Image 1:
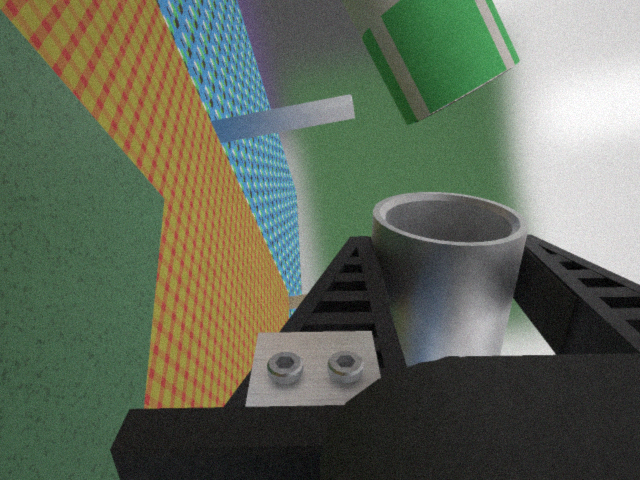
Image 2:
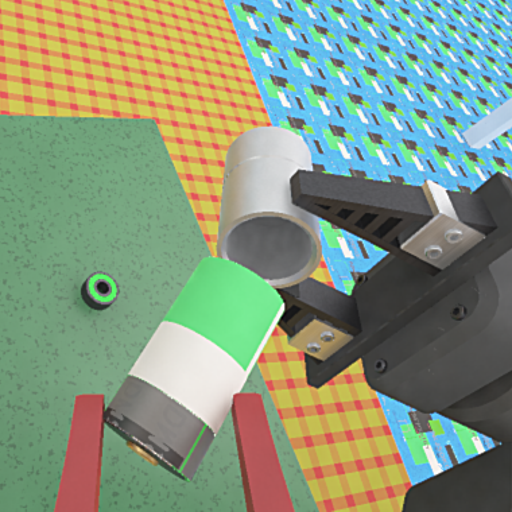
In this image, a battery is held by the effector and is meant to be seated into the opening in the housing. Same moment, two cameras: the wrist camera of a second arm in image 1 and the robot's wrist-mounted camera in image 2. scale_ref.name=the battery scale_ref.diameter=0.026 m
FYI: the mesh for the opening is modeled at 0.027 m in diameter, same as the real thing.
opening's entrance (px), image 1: [447, 214]
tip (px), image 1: [460, 95]
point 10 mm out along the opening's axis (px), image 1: [453, 170]
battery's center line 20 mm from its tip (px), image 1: [418, 11]
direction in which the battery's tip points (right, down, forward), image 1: [0.50, 0.85, 0.17]
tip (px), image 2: [241, 285]
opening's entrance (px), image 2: [268, 252]
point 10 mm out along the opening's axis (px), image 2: [268, 274]
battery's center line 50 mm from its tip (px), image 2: [143, 450]
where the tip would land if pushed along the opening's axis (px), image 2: [244, 230]
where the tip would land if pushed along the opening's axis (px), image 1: [447, 198]
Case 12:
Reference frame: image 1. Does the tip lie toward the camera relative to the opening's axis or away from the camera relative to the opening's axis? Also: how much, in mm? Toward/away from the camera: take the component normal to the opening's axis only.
away, 11 mm
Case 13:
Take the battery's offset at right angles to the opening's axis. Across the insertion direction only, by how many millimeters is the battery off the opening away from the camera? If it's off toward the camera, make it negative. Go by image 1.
+11 mm
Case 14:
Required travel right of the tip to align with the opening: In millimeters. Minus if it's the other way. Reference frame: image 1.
0
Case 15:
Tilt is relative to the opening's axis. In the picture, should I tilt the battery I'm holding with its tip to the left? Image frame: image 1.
Yes
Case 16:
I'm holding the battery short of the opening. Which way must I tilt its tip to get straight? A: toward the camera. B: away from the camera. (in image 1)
B
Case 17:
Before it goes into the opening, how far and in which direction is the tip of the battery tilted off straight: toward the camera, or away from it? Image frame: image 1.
2° toward the camera
